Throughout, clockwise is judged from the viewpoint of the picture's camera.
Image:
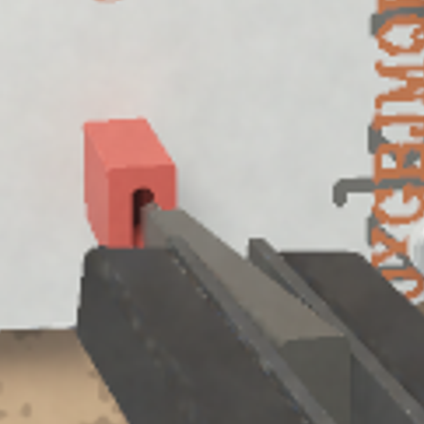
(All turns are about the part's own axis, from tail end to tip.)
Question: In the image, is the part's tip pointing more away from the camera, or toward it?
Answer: Away
